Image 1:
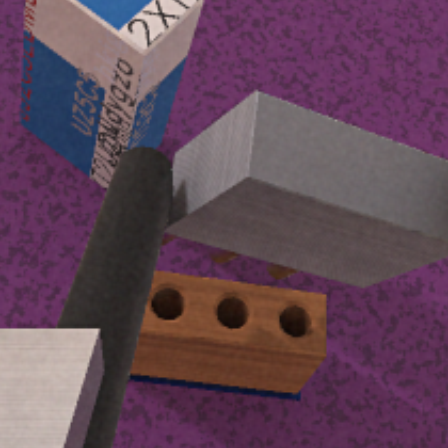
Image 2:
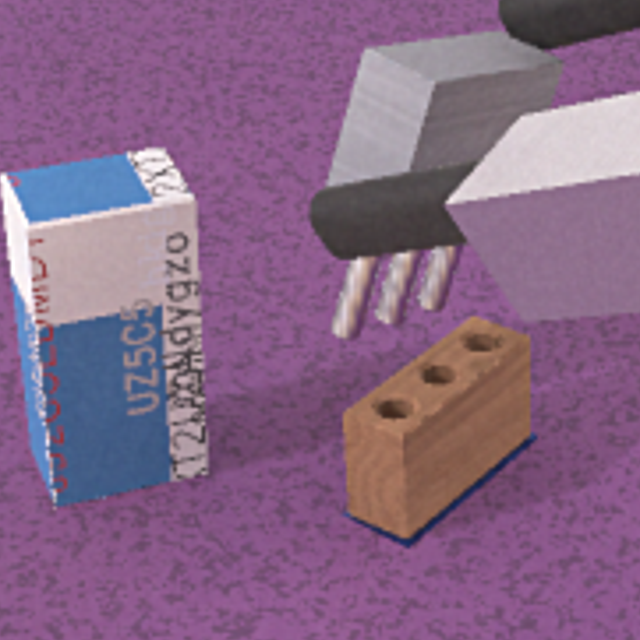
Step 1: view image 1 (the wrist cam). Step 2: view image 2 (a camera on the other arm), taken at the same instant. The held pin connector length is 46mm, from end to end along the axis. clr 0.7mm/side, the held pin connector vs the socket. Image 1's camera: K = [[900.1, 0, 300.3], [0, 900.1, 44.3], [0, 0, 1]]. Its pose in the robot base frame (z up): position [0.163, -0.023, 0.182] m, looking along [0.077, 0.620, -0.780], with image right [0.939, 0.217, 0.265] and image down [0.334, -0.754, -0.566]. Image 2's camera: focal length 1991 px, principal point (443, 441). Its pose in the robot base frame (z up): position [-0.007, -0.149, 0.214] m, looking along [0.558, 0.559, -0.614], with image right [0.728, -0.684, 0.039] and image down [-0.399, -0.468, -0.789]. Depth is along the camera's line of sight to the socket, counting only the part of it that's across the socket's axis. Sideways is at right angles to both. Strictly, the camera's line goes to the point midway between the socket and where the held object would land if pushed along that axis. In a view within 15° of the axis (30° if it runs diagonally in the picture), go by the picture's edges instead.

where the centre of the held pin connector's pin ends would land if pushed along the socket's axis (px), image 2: (391, 376)
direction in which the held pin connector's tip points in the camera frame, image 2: [-0.28, 0.85, 0.44]
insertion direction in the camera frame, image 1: [-0.27, 0.62, 0.74]
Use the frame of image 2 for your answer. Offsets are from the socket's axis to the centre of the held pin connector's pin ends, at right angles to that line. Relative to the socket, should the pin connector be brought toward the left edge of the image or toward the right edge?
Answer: It should be brought toward the right edge.
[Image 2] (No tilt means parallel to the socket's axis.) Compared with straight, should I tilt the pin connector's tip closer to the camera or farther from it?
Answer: Farther from the camera.
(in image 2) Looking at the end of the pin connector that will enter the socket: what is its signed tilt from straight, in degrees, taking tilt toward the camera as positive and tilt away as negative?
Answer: 7.5°
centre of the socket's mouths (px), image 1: (233, 311)
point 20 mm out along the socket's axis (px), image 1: (258, 263)
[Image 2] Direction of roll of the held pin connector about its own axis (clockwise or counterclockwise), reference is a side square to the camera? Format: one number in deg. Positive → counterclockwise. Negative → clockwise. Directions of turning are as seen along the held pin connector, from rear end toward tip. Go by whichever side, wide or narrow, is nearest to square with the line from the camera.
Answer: -29.6
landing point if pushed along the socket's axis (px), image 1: (207, 277)
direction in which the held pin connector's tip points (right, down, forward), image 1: [-0.52, 0.41, 0.75]
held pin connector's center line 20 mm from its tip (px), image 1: (275, 220)
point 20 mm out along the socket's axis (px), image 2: (436, 267)
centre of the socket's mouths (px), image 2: (439, 372)
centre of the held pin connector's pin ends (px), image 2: (389, 317)
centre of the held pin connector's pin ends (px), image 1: (219, 250)
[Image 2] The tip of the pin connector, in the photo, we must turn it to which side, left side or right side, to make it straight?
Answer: right
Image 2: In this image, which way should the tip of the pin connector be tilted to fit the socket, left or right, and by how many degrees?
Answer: Right, 17.4 degrees
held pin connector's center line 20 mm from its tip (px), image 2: (423, 206)
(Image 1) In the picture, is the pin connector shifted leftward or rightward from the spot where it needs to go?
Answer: It's shifted leftward.
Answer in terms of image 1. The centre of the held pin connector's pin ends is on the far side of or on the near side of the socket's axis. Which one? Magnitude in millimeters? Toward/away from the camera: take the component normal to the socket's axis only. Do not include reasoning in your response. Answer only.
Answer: 3.6 mm to the far side
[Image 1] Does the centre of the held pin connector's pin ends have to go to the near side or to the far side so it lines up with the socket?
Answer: near side
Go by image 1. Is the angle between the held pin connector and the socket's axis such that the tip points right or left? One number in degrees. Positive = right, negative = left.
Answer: -18.6
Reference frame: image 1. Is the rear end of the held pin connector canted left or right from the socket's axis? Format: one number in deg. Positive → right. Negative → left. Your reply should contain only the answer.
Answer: +18.6
